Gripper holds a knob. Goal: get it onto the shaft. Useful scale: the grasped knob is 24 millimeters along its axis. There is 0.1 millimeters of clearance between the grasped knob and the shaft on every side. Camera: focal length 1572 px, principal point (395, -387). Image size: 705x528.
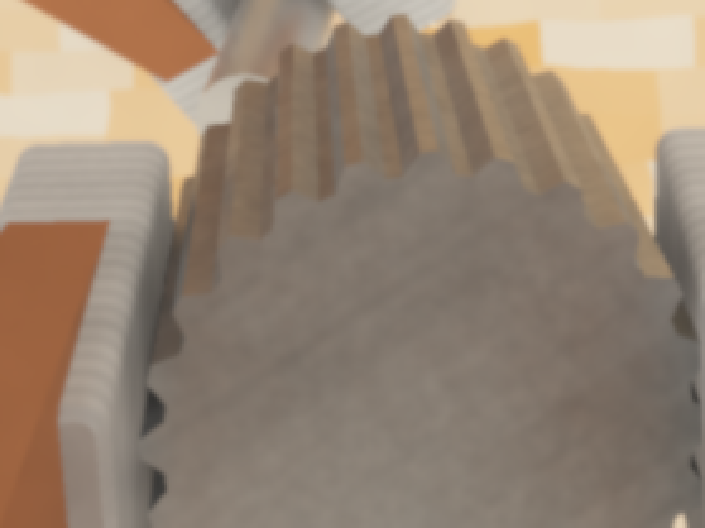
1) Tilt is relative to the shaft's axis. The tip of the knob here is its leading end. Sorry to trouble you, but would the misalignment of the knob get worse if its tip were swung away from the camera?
Yes
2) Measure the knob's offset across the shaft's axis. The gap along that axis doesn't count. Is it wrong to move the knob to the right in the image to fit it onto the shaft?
Yes
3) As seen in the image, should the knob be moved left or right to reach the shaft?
Left
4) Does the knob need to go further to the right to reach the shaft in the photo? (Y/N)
N
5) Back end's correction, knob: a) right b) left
b
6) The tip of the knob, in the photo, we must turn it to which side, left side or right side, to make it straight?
right
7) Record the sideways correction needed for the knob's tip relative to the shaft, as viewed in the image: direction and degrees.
Right, 6°
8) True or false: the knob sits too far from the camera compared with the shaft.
False
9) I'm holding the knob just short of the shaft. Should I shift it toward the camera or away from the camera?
I should shift it away from the camera.
